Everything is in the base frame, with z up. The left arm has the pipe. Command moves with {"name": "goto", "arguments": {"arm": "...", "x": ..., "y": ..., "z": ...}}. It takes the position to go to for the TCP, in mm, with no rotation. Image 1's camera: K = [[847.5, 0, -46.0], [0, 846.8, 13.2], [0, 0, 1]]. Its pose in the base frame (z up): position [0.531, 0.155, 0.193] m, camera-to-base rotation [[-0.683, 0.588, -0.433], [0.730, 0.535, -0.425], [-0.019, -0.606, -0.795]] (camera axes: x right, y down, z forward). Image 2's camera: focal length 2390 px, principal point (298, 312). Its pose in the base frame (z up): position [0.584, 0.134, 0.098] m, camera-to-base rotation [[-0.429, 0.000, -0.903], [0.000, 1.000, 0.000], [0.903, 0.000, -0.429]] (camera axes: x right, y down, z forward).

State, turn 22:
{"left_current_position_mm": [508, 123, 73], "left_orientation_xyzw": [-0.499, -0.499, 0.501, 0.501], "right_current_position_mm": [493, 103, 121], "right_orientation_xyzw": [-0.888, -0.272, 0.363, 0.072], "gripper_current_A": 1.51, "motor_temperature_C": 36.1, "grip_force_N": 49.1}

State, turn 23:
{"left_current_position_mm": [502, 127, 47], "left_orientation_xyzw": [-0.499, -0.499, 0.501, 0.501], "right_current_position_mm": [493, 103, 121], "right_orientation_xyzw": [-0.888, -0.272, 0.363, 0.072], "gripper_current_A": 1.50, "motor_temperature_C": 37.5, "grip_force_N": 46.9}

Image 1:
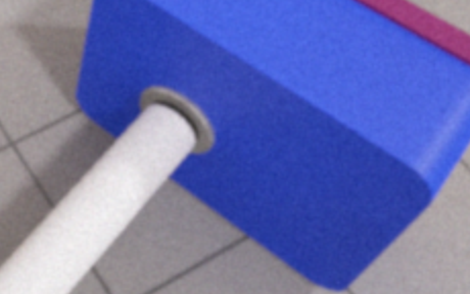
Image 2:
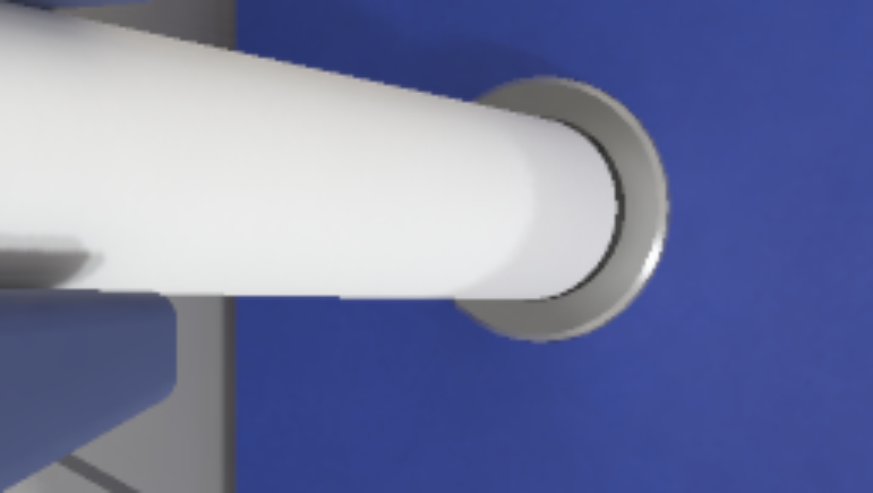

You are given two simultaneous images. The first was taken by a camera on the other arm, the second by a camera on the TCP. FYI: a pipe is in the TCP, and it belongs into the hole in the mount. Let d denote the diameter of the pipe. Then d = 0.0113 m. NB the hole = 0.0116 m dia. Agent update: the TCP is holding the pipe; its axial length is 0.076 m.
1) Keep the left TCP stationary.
{"name": "goto", "arguments": {"arm": "left", "x": 502, "y": 127, "z": 47}}
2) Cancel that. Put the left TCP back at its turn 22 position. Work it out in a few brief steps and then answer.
Now at [502, 127, 47]
Move by [6, -4, 26]
x: 502 + 6 = 508
y: 127 - 4 = 123
z: 47 + 26 = 73
So: {"name": "goto", "arguments": {"arm": "left", "x": 508, "y": 123, "z": 73}}
